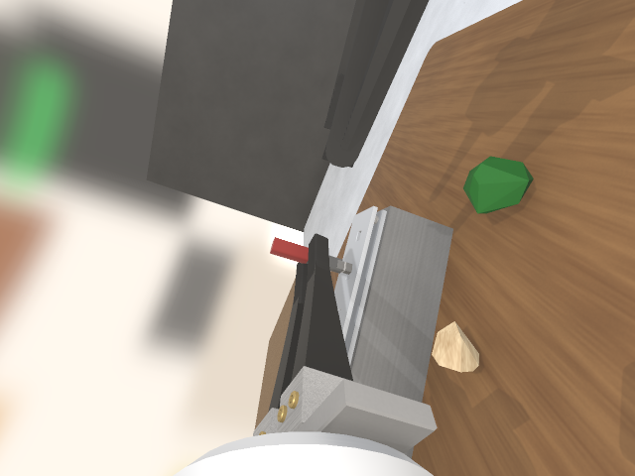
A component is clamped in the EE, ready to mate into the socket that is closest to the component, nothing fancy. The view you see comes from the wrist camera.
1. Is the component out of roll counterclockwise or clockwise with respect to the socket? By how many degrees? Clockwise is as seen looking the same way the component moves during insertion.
Can't tell exactly from this view: probably between 1 degree counterclockwise and 52 degrees counterclockwise. A closer look or another angle would help.

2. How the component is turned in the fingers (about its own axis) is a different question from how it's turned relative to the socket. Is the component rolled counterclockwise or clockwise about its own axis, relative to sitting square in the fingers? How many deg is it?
Can't tell exactly from this view: probably between 67 degrees clockwise and 16 degrees clockwise. I'd look again from closer, or from another side.
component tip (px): (350,269)
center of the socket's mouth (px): (348,273)
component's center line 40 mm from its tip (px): (285,249)
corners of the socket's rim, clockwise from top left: (348,269), (351,268), (349,278), (345,279)
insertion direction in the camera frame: [0.91, 0.33, 0.25]
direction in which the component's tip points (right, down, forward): [0.93, 0.30, 0.21]

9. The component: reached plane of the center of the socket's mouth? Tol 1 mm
yes
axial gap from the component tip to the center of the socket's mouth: 0.2 mm
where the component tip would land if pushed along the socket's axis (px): (351,269)
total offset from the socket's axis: 3.2 mm
